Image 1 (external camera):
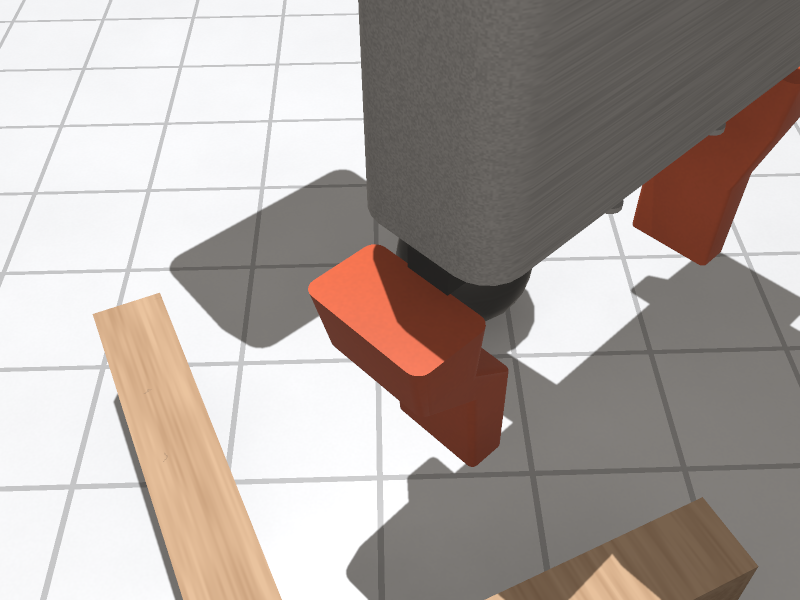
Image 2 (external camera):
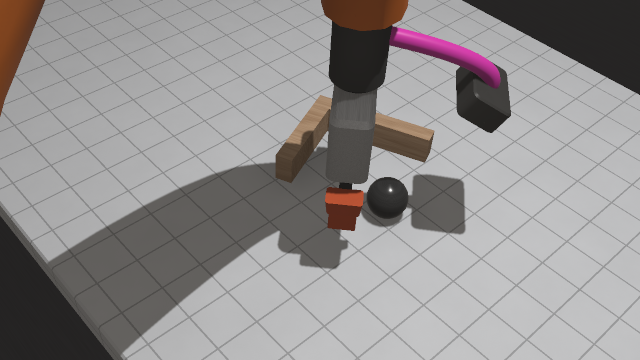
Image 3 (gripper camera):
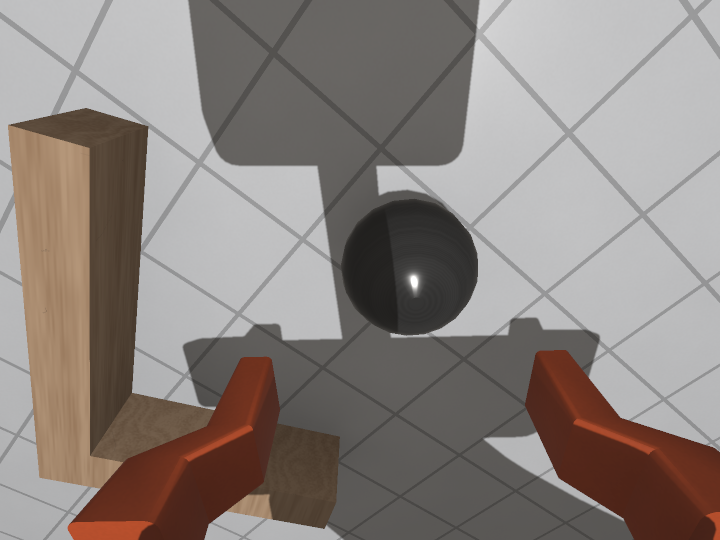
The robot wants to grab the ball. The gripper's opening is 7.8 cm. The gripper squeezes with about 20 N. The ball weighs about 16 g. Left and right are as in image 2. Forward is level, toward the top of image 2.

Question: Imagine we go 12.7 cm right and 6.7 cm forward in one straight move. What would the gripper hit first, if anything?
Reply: The ball
